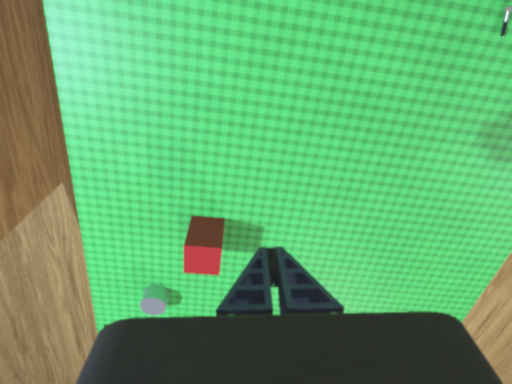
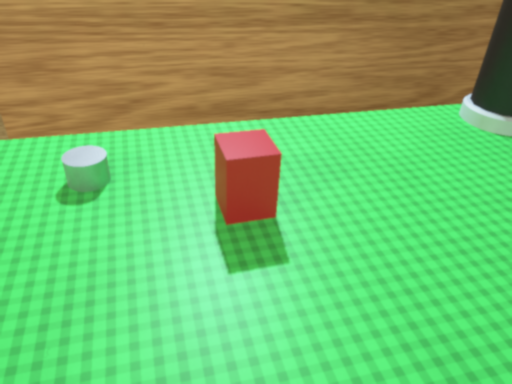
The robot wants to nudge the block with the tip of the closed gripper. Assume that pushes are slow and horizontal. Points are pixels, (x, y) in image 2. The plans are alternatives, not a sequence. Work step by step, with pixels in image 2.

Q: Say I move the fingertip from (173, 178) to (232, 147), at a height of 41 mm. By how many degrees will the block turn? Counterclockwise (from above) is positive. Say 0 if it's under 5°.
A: Center of mass: (245, 176)
Looking along the push, its line passes 26 mm left of the center of mass.
Pushing on the left turns it clockwise.
Answer: -42

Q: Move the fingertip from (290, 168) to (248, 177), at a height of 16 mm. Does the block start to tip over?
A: Center of mass: (245, 176)
The push is 16 mm up, and the edge of the base is 24 mm past the center of mass.
Tipping takes table friction over about 1.5, and most tables have less.
Answer: No
